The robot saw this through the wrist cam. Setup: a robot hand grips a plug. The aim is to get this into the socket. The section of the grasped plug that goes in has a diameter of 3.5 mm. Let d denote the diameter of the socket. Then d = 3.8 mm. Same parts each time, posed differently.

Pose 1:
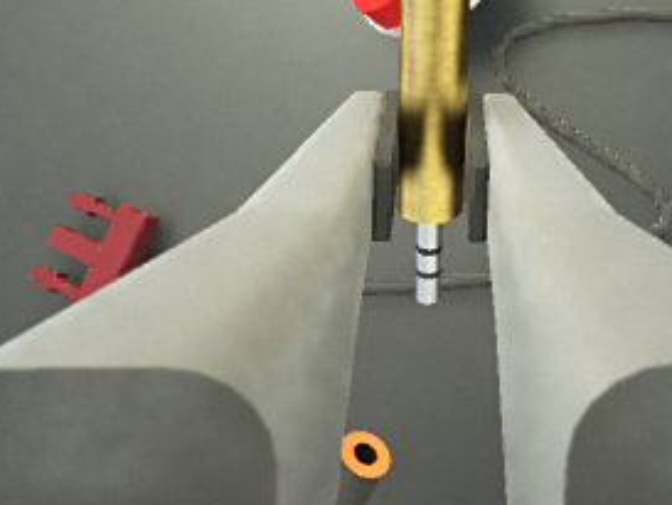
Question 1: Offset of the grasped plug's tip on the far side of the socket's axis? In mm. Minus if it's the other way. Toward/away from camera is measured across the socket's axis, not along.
0.1
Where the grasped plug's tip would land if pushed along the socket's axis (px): [356, 448]
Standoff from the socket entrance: 26.3 mm

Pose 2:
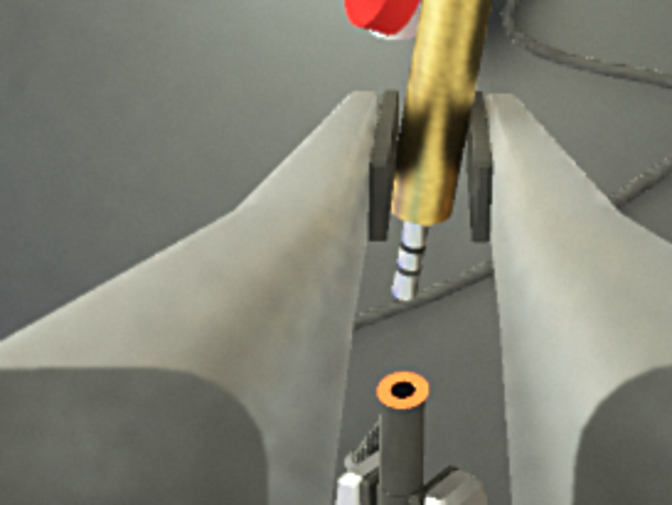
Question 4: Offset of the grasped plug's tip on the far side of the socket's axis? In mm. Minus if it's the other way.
-3.1
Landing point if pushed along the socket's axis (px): [401, 405]
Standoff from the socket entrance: 17.5 mm

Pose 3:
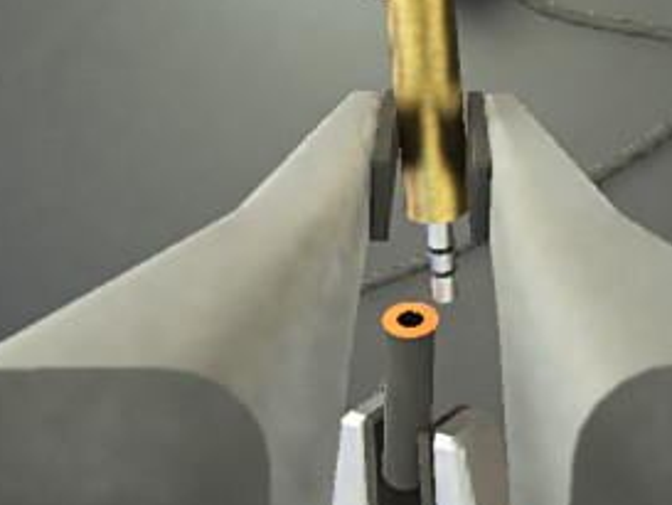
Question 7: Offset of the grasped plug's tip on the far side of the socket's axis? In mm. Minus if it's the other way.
2.5
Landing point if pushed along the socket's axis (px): [445, 308]
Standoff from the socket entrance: 1.6 mm

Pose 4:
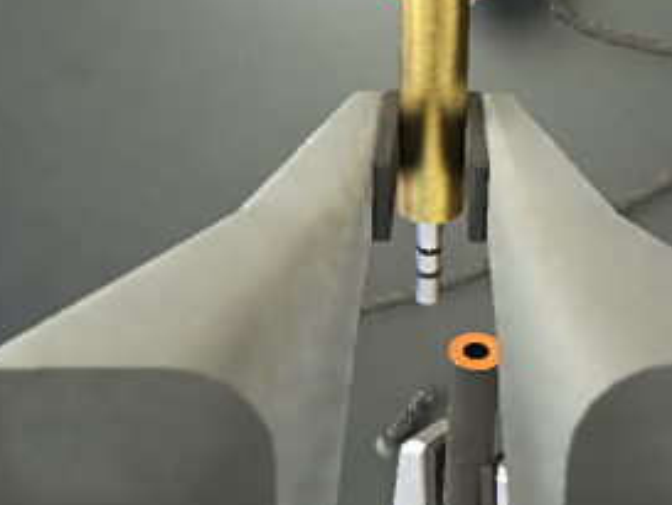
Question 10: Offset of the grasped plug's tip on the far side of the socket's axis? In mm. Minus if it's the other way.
2.8
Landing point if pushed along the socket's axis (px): [426, 335]
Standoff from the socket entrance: 5.6 mm

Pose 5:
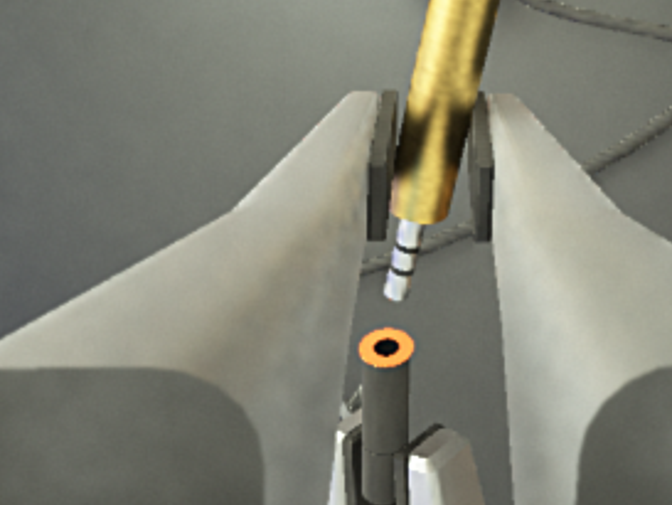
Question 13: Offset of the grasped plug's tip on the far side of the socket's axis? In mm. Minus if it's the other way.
-0.2
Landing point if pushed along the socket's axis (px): [394, 347]
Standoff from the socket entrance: 8.4 mm

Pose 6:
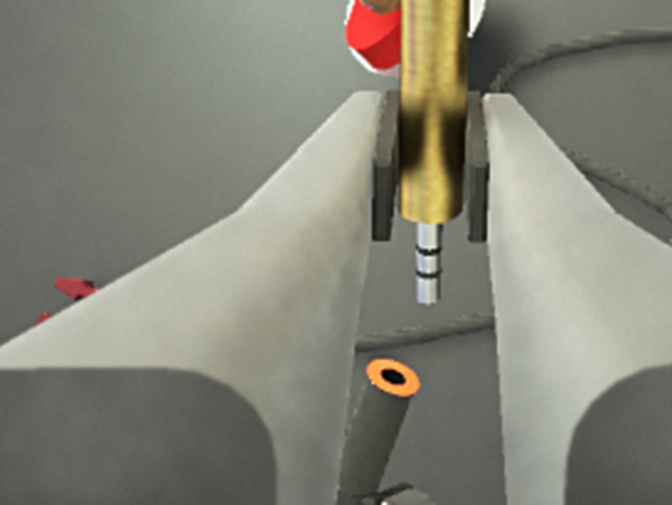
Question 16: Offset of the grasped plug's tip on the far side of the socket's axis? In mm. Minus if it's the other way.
1.7
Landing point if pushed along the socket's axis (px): [401, 372]
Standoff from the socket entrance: 11.0 mm

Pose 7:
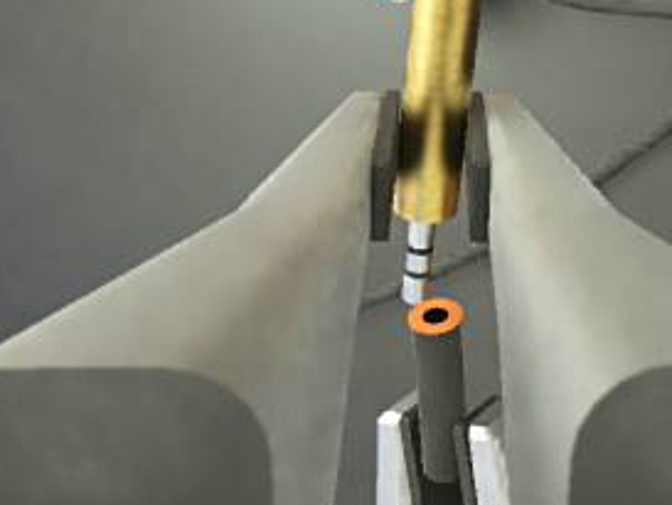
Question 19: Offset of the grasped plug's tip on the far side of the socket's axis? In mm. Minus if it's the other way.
1.1
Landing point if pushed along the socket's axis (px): [415, 313]
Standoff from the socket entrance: 2.2 mm
